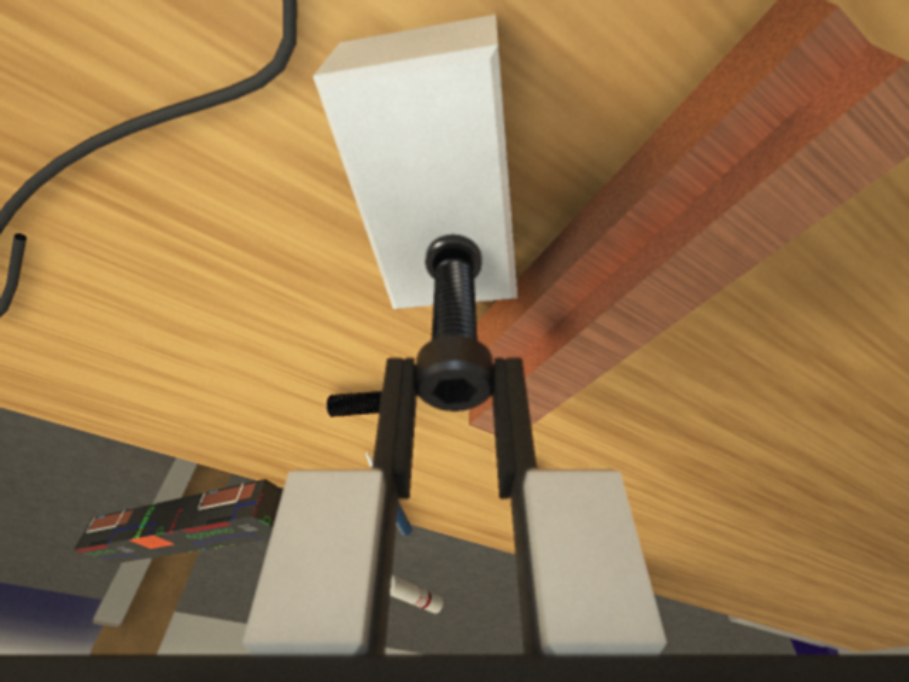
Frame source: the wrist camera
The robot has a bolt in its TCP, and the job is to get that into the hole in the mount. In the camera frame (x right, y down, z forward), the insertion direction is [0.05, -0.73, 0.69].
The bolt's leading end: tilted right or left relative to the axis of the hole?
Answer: left

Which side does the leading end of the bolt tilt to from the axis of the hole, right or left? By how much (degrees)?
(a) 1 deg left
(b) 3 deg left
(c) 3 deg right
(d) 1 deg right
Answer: b

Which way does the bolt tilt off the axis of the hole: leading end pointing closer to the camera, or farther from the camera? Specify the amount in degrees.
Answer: 0 deg

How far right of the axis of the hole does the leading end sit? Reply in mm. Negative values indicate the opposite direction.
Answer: 0.5
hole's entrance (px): (453, 265)
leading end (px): (454, 274)
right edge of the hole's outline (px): (474, 267)
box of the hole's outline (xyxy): [431, 247, 474, 282]
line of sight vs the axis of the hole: 37 deg
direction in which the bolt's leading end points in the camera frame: [0.00, -0.73, 0.68]
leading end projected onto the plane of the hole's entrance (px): (455, 267)
